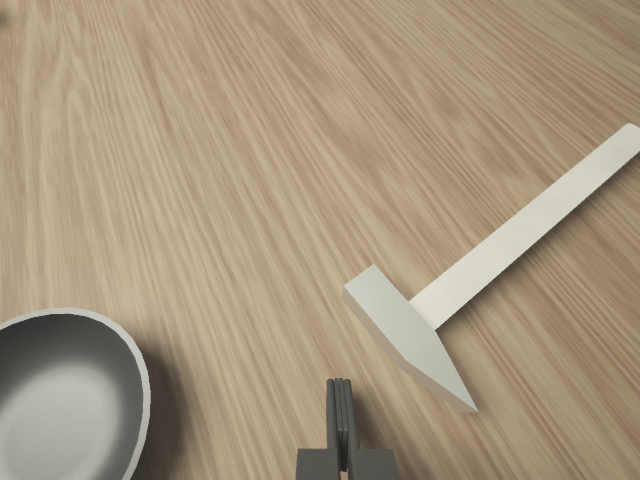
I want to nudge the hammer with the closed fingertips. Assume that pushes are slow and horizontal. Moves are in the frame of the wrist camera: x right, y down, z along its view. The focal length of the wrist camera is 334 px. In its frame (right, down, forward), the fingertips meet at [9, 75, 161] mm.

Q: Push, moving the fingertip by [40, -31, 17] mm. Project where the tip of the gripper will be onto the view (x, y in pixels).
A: [411, 323]

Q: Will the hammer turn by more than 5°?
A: No.
